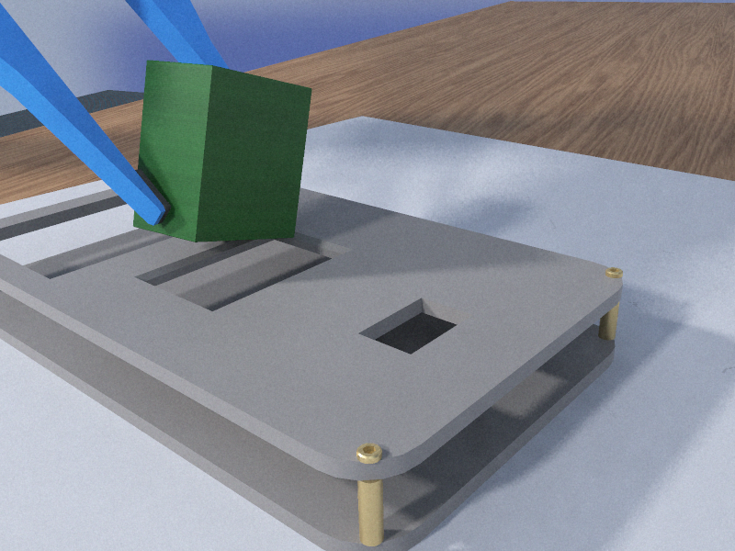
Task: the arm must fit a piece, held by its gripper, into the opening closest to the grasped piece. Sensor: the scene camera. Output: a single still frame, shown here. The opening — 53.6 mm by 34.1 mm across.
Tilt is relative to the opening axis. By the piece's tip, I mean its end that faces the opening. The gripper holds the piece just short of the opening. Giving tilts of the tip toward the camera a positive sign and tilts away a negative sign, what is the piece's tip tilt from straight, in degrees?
+12°

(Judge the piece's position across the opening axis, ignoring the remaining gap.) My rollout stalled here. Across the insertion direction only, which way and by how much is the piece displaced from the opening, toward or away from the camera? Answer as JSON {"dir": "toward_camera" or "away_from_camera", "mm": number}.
{"dir": "away_from_camera", "mm": 11}

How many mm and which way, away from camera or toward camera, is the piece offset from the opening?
11 mm away from the camera.

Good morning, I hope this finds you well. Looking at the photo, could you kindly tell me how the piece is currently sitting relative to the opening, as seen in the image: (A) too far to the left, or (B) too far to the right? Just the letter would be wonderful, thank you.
A

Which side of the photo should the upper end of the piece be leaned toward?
The left.

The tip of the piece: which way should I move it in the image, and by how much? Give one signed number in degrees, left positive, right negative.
-12°

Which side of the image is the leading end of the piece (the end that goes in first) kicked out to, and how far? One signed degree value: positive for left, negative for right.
12°
